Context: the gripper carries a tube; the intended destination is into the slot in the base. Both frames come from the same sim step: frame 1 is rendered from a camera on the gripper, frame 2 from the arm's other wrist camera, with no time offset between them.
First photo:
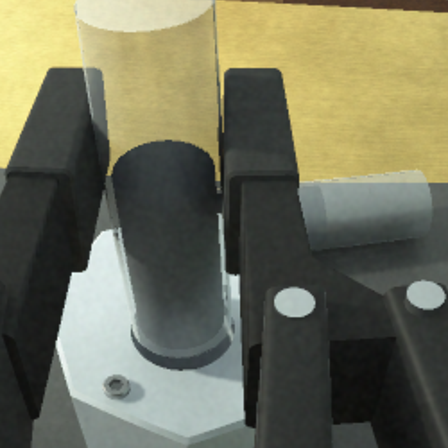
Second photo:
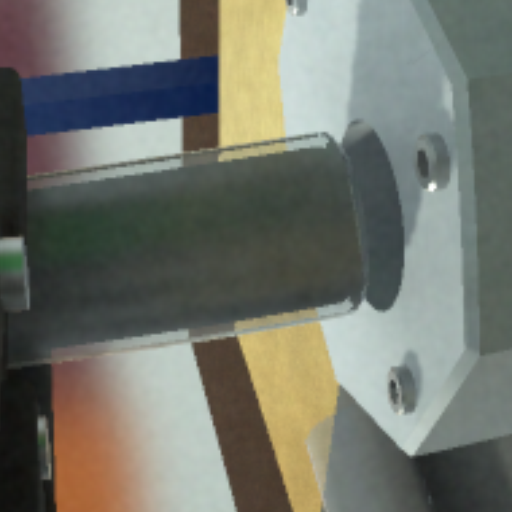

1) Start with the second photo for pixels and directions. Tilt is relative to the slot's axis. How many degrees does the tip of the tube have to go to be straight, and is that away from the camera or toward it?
4°, away from the camera

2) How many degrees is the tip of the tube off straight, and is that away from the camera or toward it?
4°, toward the camera

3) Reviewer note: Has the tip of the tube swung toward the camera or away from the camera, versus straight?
The tip has swung 4° toward the camera.
